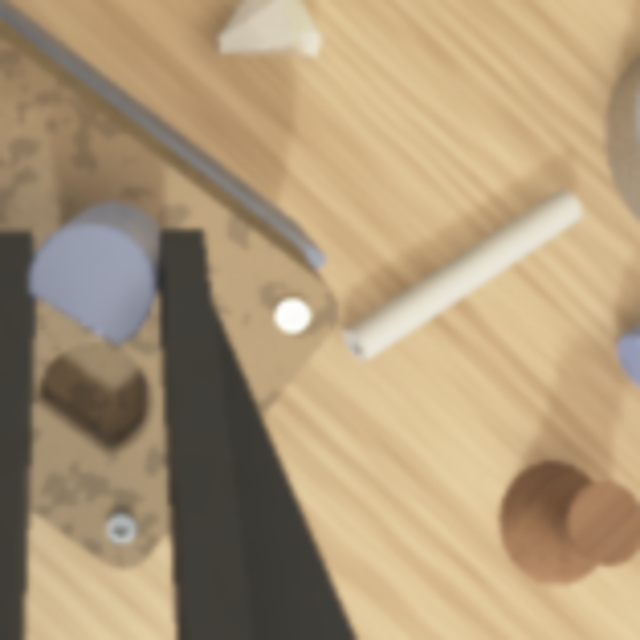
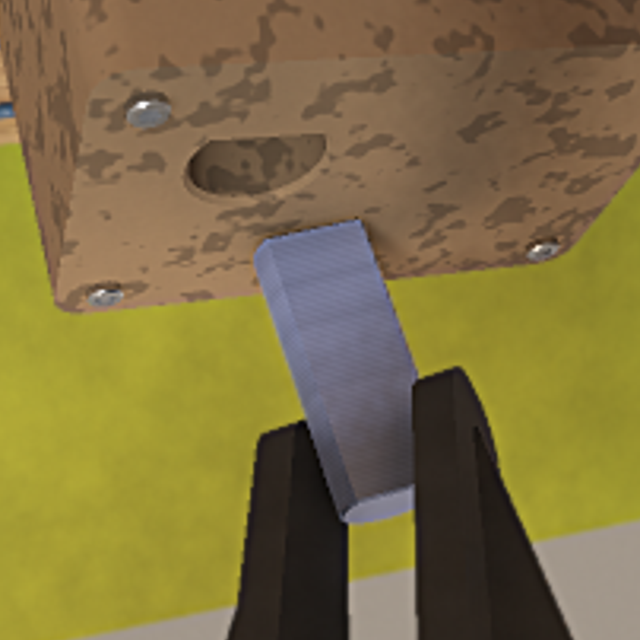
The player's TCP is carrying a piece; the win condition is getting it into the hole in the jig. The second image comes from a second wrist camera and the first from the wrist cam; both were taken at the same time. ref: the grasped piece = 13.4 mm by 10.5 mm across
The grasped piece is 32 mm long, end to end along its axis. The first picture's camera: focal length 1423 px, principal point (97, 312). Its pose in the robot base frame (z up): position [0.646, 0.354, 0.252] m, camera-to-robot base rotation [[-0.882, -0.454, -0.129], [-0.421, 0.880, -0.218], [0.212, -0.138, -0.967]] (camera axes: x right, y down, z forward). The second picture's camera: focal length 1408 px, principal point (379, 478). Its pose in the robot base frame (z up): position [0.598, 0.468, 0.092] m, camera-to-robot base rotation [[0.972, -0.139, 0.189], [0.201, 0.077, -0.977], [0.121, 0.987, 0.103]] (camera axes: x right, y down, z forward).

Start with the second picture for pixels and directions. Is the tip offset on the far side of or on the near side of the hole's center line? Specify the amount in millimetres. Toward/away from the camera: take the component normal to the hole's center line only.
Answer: Far side, 18.6 mm
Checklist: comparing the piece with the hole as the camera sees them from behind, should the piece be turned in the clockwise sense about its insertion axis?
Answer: Yes
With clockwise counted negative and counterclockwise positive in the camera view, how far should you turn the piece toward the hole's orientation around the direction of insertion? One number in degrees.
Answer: -6°
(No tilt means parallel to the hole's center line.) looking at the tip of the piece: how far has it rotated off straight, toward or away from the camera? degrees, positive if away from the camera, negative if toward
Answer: -2°
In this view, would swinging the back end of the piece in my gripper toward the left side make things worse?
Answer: No
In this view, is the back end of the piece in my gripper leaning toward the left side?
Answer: No
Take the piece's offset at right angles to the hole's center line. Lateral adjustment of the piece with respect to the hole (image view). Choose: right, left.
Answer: Left
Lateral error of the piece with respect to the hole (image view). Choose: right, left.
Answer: Right
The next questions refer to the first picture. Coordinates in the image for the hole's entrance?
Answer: (93, 398)
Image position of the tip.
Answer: (113, 255)
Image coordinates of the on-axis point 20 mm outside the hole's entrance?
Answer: (87, 442)
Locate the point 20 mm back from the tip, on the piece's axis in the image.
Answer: (100, 274)
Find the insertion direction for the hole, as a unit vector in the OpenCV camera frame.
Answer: [0.03, -0.19, 0.98]
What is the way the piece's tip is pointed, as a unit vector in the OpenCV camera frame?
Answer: [0.09, -0.15, 0.99]
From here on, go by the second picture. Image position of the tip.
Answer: (308, 243)
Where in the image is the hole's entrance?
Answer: (259, 164)
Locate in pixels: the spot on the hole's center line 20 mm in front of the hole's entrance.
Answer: (307, 343)
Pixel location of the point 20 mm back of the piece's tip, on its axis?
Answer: (364, 402)
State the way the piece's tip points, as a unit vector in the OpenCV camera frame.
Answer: [-0.32, -0.91, 0.25]
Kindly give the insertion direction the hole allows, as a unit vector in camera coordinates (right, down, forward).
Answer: [-0.26, -0.93, 0.28]
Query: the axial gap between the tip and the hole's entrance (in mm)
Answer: 0.6 mm
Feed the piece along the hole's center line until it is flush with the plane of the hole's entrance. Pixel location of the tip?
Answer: (306, 238)
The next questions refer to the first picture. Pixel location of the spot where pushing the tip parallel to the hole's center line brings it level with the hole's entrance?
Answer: (113, 254)
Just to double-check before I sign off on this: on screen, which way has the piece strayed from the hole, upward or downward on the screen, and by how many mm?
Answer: Upward, 18.7 mm
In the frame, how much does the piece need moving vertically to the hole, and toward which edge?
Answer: 18.7 mm, toward the bottom edge
